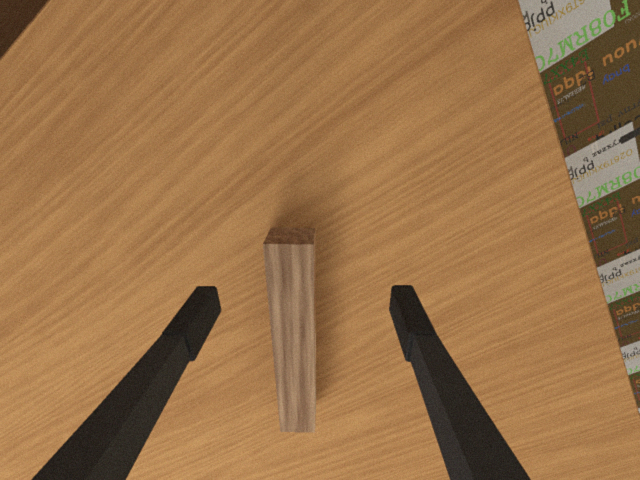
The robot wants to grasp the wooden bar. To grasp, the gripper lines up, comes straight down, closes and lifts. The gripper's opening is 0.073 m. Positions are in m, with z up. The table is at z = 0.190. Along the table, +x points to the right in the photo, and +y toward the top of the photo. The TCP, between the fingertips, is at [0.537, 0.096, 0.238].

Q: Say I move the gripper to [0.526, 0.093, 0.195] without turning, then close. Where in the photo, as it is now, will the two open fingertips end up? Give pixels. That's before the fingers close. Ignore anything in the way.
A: [228, 258] and [355, 257]

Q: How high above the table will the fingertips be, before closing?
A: 0.005 m

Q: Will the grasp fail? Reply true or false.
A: false
